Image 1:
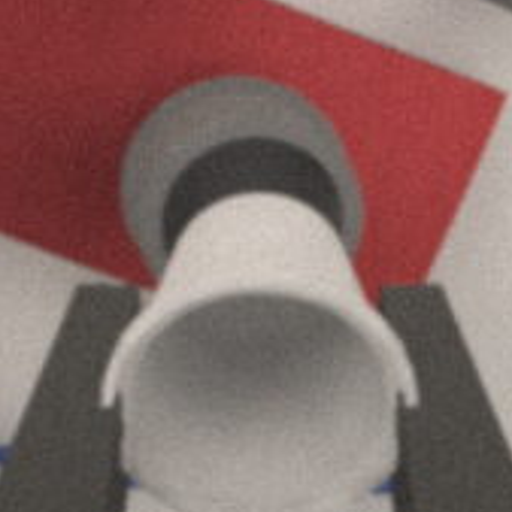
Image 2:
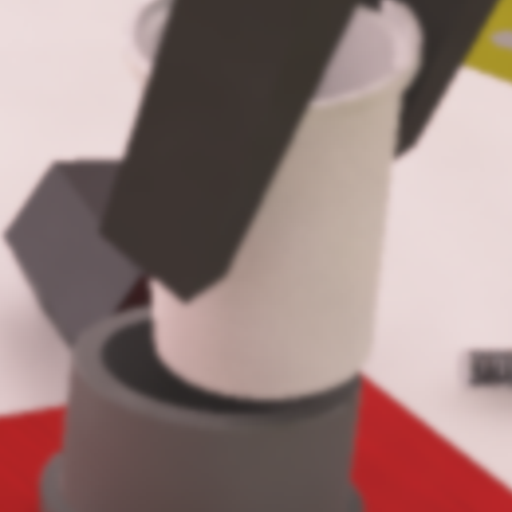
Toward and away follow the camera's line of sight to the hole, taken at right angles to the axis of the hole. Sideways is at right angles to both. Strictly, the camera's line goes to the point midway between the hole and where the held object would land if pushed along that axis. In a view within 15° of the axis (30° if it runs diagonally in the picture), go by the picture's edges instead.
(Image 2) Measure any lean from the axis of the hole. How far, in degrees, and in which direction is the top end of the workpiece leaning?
4° to the left
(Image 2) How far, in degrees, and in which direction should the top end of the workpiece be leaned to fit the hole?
4° to the right
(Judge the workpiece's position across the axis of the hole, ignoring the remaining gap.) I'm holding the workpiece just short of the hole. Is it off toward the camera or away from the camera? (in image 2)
It's off toward the camera.
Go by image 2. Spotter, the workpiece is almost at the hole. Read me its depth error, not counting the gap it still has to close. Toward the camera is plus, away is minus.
+2.9 mm
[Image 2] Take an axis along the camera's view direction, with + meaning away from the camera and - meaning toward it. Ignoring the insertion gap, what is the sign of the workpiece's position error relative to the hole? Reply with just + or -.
-
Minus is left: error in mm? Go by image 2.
4.6 mm
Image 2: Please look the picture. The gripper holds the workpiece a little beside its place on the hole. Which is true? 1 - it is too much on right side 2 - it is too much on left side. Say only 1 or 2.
1
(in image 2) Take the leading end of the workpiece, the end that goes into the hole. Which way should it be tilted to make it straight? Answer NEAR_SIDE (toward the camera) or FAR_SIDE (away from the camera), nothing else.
NEAR_SIDE
